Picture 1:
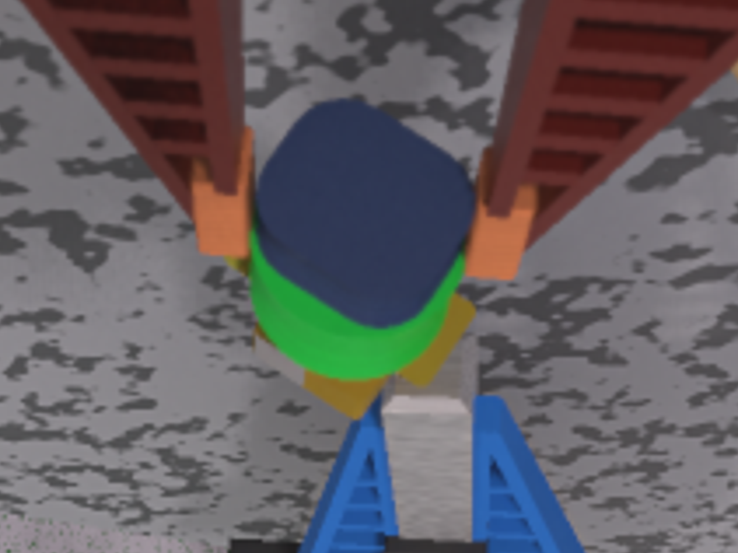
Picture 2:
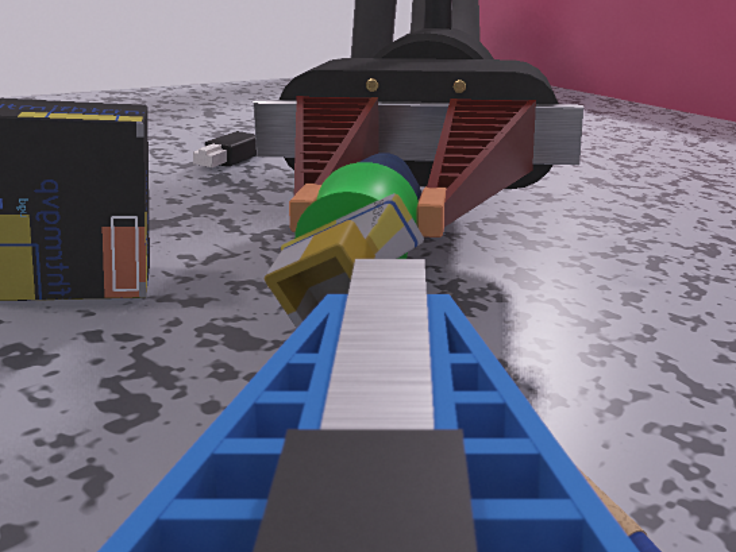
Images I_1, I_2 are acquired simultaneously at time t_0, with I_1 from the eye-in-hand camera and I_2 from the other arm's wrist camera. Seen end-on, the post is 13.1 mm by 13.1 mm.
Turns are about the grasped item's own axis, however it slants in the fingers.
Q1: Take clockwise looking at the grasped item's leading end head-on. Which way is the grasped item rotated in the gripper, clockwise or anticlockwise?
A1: anticlockwise

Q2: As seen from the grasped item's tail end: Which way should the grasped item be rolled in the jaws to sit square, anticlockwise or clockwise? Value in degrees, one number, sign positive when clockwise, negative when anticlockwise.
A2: -28

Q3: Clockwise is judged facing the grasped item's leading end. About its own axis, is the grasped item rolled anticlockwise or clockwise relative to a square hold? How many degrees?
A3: anticlockwise, 28°

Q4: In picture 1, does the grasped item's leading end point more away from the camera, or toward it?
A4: away

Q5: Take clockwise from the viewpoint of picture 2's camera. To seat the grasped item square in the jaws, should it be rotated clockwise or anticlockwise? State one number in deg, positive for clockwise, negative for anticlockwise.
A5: +28
